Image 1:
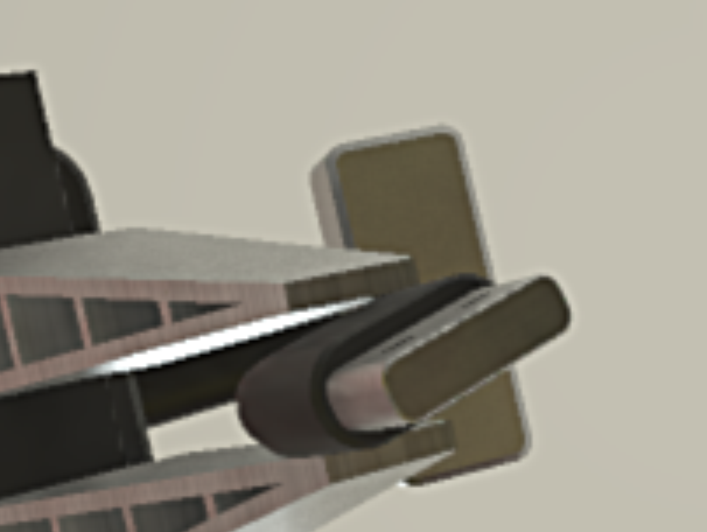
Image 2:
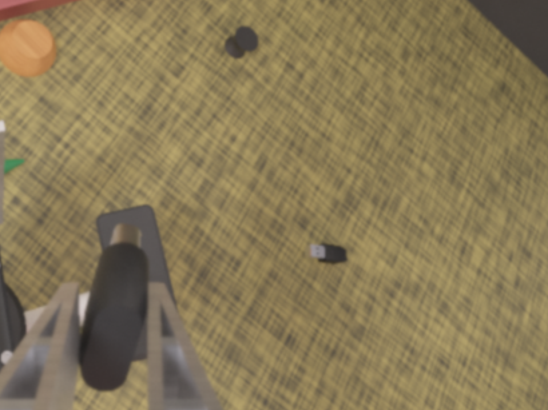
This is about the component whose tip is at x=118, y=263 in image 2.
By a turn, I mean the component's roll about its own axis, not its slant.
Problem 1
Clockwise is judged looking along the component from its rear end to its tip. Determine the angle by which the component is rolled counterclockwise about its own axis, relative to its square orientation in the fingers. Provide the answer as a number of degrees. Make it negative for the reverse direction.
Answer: -15
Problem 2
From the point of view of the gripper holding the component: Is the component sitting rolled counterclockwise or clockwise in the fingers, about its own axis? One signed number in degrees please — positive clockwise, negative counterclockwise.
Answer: 15
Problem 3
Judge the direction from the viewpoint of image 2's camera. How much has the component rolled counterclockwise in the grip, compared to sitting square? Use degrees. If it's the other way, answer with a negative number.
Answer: -15
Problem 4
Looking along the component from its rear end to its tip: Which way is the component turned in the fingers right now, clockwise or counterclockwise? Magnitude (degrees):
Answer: 15° clockwise
